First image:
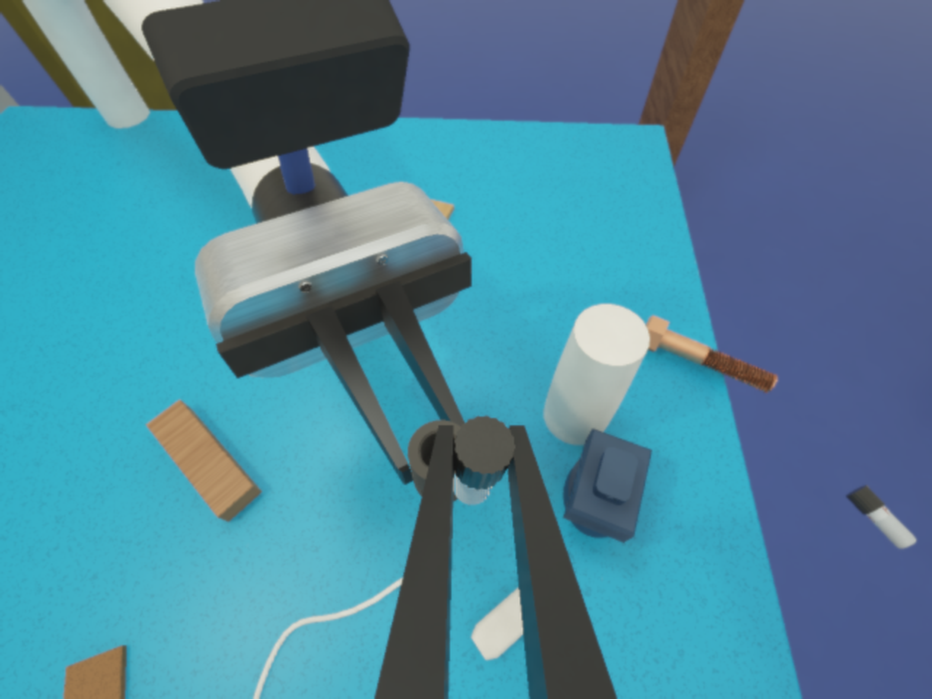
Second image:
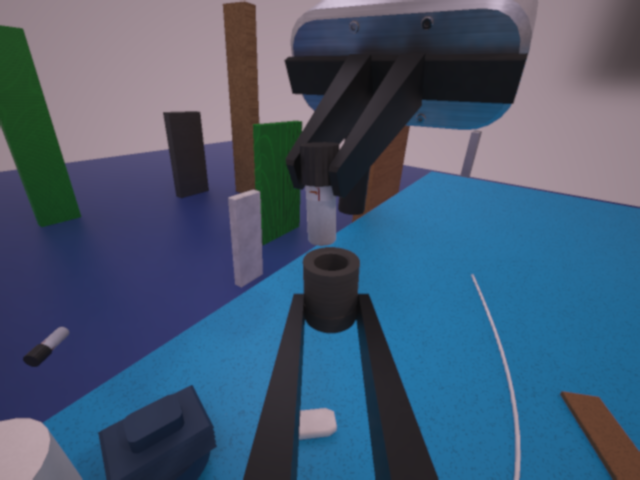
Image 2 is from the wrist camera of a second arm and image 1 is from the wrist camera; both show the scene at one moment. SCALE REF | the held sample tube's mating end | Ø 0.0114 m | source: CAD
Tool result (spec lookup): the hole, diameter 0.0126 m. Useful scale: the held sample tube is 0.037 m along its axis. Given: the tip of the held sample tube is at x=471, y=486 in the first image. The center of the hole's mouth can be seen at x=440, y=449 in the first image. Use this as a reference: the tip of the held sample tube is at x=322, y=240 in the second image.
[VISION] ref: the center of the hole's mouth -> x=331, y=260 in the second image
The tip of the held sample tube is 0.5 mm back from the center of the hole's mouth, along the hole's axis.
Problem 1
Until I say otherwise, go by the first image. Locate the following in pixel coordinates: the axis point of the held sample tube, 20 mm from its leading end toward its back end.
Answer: x=477, y=466
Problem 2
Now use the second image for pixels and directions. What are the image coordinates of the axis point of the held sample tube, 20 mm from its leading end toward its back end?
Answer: x=320, y=192
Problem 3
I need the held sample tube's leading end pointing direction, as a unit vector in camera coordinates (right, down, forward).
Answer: [0.03, 0.92, 0.40]
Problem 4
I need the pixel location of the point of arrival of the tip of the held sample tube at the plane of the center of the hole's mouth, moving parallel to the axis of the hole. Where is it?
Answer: x=322, y=241
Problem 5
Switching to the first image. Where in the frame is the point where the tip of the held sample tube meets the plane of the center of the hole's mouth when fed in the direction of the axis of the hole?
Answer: x=471, y=486
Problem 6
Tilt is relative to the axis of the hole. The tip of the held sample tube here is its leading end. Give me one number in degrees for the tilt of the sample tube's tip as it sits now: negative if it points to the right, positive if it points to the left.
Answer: +3°
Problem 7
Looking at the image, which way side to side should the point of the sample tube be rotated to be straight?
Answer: Right
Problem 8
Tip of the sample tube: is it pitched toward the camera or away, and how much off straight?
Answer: Away, 2°
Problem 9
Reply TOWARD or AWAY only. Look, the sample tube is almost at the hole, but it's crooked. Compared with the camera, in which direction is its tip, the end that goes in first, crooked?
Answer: AWAY
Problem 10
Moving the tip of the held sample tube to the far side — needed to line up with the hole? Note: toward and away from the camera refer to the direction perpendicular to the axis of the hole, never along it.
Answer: yes
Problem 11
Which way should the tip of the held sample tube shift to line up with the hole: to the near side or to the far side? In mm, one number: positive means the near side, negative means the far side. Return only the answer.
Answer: -11.7
